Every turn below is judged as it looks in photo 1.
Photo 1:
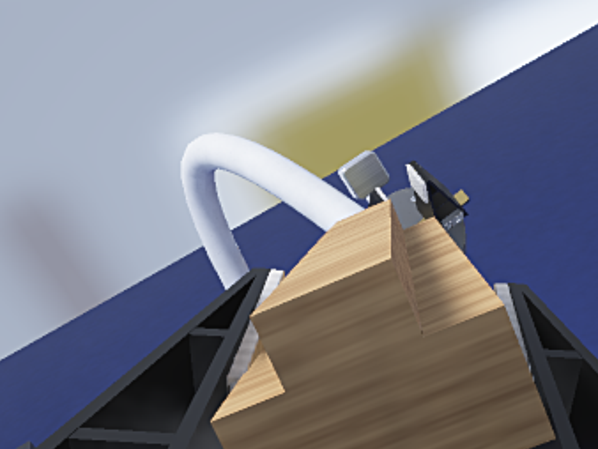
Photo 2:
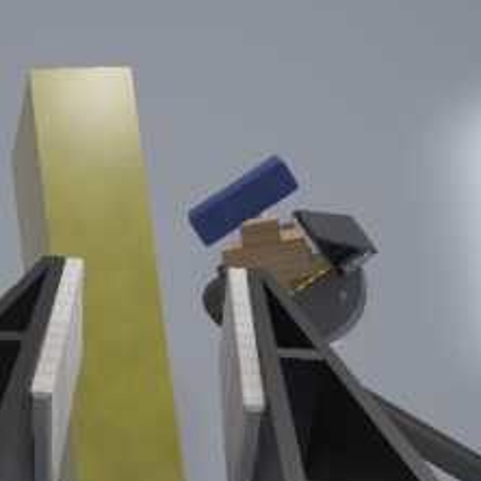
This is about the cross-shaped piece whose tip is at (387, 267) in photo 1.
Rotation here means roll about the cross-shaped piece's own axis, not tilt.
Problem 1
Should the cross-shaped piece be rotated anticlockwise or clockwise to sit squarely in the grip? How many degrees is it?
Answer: 26° clockwise
